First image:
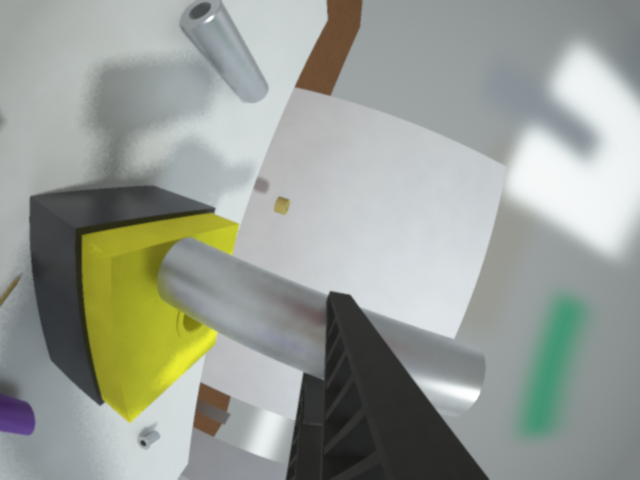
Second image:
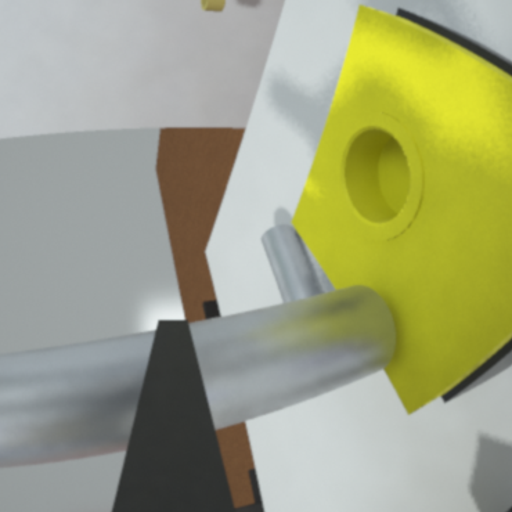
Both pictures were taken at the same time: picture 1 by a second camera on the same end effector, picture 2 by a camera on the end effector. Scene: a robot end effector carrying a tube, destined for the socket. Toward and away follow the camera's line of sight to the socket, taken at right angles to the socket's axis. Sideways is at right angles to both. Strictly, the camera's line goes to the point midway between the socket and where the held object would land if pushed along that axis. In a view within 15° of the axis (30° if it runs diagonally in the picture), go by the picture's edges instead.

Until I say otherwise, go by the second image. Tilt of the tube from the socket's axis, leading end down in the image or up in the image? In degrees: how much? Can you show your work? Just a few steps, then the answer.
Leading end at (363, 329)
50 mm back along its center line: (203, 376)
If it were straight, that would be at (203, 376)
The difference has a component of 0.0 px up in the image
At about 4.01 px/mm, that's 0.0 / 4.01 = 0.0 mm
Its tail end leans asin(0.0 / 50) = 0° that way
=> 0 degrees
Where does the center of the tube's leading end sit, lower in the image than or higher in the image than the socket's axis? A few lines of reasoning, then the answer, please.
Leading end at (363, 329), socket at (372, 176)
Gap along the axis ≈ 6.1 mm
Pushed straight in, it lands at (377, 324)
Its miss has a component of 147.6 px down in the image
Scale that way ≈ 3.48 px/mm
Offset = 147.6 / 3.48 = 42.4 mm
=> lower
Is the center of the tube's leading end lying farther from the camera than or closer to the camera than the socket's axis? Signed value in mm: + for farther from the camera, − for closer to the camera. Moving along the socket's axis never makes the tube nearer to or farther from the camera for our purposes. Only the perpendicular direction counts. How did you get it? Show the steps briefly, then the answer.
The second image: leading end at (363, 329), socket at (372, 176)
The first image: leading end at (180, 270), socket at (199, 308)
Let g be the gap along the axis, d the offset away from the second image's camera, and s the offset downward in the second image
s ≈ 42.4 mm
In the second image it looks 3.0 mm out along the axis: 0.7 g + 0.69 d - 0.19 s = 3.0
In the first image it looks -9.0 mm across the axis (down is positive): -1.0 d + 0.03 s = -9.0
Solving: g = 5.7 mm, d = 10.3 mm
=> 10.3
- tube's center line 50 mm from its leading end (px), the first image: (303, 328)
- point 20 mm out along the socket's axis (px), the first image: (232, 325)
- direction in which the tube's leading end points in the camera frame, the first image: [-0.93, -0.34, 0.12]
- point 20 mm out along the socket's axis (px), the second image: (318, 179)
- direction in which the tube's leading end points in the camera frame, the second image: [0.96, -0.14, 0.24]
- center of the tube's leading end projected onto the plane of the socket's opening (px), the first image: (169, 264)
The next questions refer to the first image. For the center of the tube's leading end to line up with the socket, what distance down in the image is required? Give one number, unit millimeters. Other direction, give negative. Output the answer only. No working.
10.7
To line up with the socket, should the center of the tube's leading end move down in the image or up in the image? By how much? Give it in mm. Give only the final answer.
down, 10.7 mm
